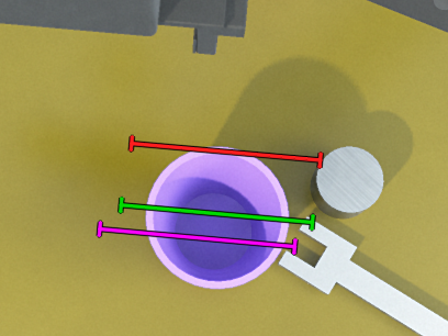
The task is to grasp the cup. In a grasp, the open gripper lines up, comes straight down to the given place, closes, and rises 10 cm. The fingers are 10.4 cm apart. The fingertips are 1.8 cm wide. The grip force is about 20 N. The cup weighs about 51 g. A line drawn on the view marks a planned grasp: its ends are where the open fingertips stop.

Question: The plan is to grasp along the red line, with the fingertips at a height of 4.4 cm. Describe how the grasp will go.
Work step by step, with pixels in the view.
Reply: Open fingertips: (131, 143) and (320, 160)
Way in: clear.
The fingers overlap it by 3.1 cm from their tips.
They meet a corner or a slope.
That's too steep for friction to hold.
Answer: It slips out as the fingers close.
